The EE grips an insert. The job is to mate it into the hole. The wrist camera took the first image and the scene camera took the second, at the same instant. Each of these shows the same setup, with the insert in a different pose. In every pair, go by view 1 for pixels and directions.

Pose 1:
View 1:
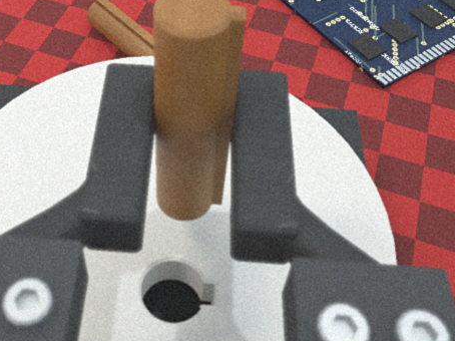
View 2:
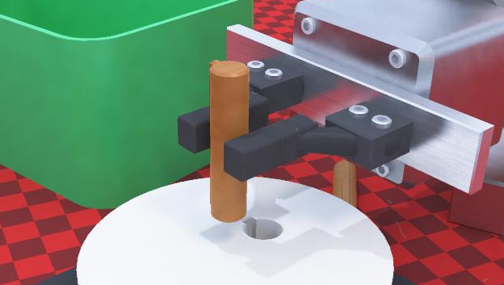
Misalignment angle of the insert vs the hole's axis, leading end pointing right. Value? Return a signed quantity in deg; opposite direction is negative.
1

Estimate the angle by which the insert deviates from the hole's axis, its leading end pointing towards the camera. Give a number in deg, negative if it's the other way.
0
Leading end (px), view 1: x=184, y=198
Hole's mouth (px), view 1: x=173, y=289
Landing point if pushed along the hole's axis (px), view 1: x=181, y=225
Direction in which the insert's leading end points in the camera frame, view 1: [0.02, 0.67, 0.74]

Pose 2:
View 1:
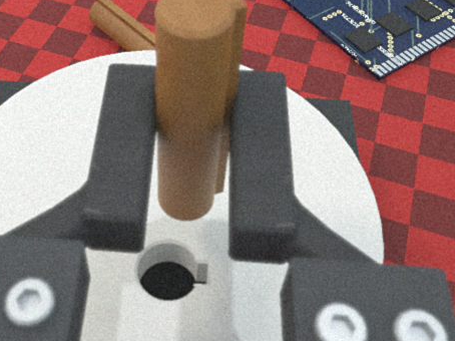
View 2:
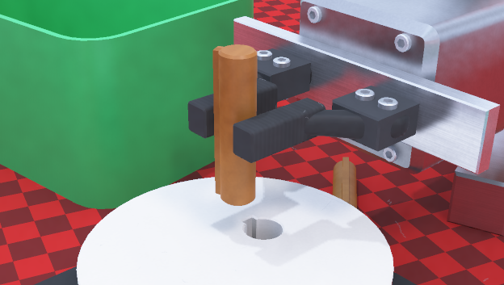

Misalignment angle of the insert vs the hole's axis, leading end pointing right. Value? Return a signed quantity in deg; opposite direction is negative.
0

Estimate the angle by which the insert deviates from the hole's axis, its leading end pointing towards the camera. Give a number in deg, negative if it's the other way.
0
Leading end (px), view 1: x=185, y=198
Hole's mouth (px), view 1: x=168, y=269
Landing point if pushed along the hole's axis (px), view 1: x=184, y=232
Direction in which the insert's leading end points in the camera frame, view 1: [0.02, 0.67, 0.74]

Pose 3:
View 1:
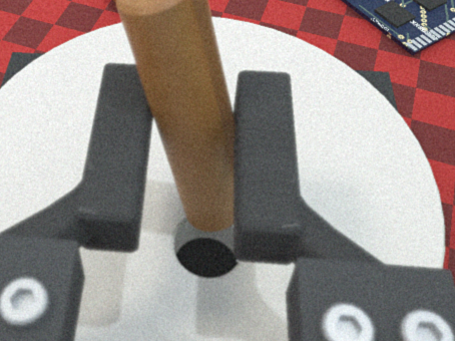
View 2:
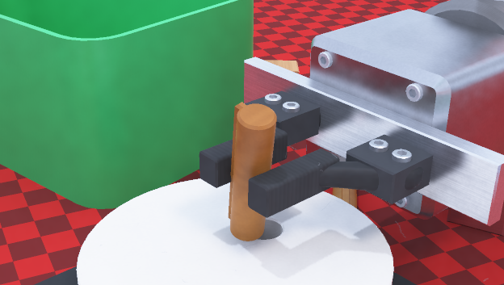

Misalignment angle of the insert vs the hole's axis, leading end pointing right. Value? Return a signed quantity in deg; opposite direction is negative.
15

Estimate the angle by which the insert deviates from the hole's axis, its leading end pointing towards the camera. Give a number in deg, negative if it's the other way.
8
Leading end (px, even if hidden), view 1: x=215, y=210
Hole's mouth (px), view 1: x=208, y=244
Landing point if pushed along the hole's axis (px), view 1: x=214, y=215
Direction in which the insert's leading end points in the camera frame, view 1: [0.25, 0.77, 0.59]

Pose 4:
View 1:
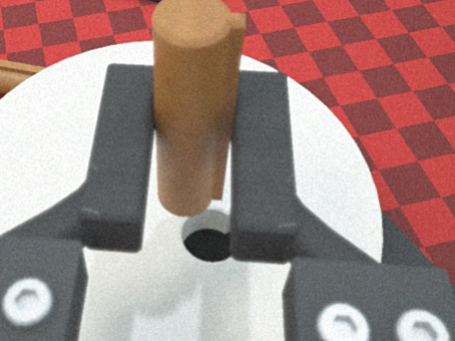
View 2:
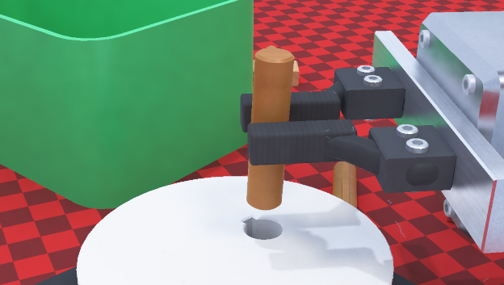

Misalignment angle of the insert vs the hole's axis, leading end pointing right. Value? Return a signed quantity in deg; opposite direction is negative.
0

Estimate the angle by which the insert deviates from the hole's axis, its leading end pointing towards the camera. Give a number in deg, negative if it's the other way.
-3
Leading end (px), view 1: x=184, y=193
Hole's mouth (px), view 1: x=211, y=233
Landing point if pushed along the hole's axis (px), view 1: x=183, y=228
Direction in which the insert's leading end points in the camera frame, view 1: [0.03, 0.64, 0.77]

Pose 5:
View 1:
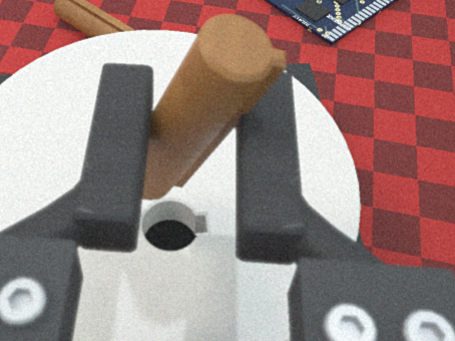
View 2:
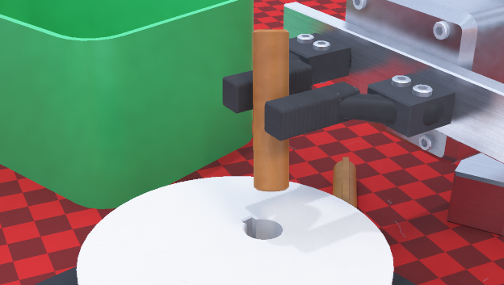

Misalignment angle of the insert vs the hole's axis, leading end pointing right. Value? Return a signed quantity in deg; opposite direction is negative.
-16

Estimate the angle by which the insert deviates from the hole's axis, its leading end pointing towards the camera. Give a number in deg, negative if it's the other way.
-12
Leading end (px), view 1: x=147, y=175
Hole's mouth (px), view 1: x=170, y=223
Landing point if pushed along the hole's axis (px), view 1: x=148, y=219
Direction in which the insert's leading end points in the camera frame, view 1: [-0.26, 0.48, 0.84]
